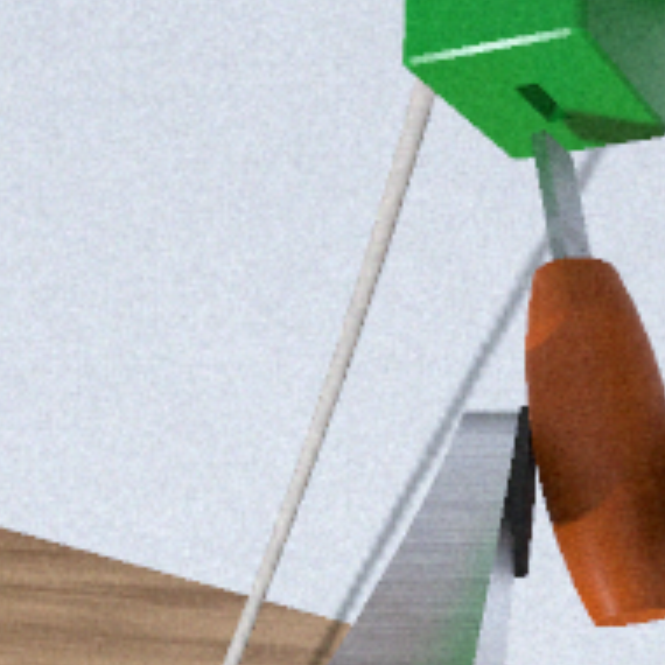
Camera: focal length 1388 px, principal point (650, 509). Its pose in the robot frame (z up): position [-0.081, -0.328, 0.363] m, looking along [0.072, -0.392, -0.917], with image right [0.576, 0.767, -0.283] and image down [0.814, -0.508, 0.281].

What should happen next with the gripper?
Tilt the gripped fitting's back end 9° to the left and 3° further from the camera, pivoting on its tip. Shift the gripped fitting 0.7 mm to the left and 3.2 mm nearer to the camera. Then push it straight in.
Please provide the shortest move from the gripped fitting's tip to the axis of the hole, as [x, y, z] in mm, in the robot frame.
[-0.9, 1.1, 2.9]
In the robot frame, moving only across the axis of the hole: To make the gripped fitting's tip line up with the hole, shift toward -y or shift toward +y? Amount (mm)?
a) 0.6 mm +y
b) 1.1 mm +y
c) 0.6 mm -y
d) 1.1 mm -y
b
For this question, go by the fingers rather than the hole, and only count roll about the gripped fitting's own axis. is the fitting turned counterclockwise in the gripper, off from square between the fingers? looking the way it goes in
yes
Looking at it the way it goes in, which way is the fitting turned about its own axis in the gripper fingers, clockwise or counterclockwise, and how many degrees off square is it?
21° counterclockwise
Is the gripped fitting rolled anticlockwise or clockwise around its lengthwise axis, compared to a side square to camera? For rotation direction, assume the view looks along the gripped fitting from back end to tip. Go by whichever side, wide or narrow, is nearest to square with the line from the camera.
Anticlockwise
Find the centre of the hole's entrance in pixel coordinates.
(543, 103)
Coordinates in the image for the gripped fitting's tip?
(552, 145)
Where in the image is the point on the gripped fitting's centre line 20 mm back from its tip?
(591, 366)
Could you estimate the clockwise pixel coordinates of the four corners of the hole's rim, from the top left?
(513, 87), (537, 82), (572, 118), (549, 122)
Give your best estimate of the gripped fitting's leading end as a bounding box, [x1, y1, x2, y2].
[530, 128, 572, 161]
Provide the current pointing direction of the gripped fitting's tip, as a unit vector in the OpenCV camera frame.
[-0.18, -0.97, 0.19]
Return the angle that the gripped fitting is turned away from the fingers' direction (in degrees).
53
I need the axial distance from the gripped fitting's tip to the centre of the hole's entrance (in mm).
2.3
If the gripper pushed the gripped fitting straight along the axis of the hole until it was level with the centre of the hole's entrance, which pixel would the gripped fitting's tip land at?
(552, 119)
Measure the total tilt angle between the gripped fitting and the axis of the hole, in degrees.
10
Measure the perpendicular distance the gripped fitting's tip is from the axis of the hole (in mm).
3.3
